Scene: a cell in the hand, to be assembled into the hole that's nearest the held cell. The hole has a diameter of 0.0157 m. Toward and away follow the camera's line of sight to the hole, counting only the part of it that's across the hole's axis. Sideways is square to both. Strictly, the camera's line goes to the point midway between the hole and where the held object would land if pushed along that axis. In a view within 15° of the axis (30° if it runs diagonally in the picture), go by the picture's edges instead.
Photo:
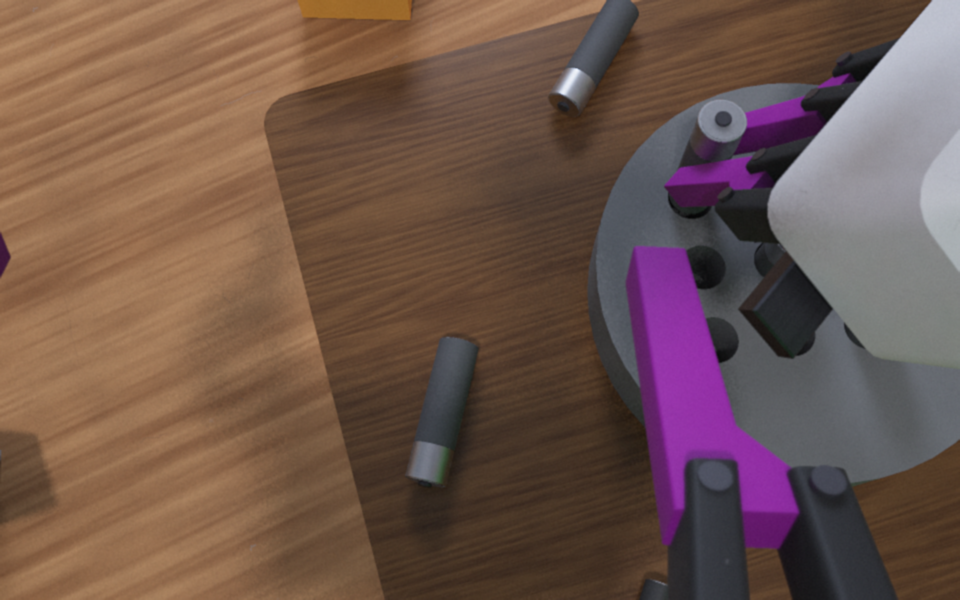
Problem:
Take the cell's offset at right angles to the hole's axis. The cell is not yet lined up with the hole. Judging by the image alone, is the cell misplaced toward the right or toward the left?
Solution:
Toward the left

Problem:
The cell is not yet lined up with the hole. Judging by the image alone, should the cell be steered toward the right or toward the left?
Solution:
Toward the right

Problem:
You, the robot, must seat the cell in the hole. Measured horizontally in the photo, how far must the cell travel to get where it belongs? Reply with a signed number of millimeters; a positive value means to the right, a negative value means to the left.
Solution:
+0.7 mm

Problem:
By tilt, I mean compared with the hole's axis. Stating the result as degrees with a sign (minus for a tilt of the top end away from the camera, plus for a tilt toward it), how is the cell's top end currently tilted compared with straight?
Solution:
-1.7°

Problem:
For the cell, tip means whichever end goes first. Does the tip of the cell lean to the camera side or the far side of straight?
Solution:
It leans to the camera side, by 1.7°.
